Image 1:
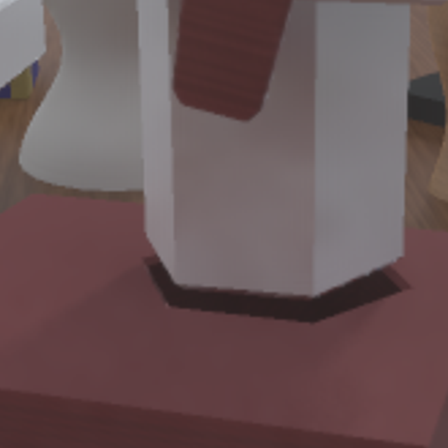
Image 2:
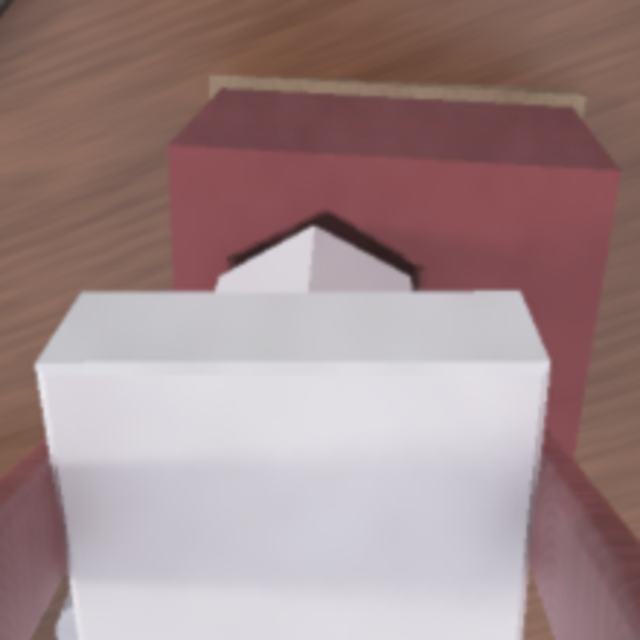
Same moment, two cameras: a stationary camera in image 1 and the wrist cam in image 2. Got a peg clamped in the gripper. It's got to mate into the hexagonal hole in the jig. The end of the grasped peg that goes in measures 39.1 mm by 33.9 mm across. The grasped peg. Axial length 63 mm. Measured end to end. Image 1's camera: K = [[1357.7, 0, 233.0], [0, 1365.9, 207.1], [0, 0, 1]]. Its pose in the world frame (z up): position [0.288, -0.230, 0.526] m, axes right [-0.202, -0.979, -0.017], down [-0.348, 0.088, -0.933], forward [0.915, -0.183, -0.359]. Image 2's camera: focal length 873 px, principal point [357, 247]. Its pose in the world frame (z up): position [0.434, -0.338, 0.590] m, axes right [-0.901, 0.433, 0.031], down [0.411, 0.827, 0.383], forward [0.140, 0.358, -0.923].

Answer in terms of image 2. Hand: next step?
Tilt the peg's tail end 4° left, pivoting on its leading end. Roll it 2° clockwise, as seen from its tail end. Shift the peg 1.3 mm right and 0.9 mm towards the camera. Then guide it straight in.
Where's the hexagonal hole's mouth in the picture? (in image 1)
[272, 272]
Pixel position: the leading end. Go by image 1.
[271, 252]
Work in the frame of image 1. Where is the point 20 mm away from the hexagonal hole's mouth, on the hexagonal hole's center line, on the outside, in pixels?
[274, 140]
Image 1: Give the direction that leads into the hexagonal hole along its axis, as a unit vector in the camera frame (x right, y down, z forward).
[-0.01, 0.96, 0.28]
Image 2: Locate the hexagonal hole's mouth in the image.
[325, 313]
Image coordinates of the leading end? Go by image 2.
[315, 322]
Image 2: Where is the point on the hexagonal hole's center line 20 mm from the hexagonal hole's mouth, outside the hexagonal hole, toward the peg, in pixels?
[314, 368]
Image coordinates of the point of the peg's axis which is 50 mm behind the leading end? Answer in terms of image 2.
[303, 499]
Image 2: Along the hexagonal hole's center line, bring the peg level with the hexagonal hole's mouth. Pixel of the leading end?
[317, 316]
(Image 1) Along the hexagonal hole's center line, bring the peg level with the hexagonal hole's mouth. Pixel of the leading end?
[271, 269]
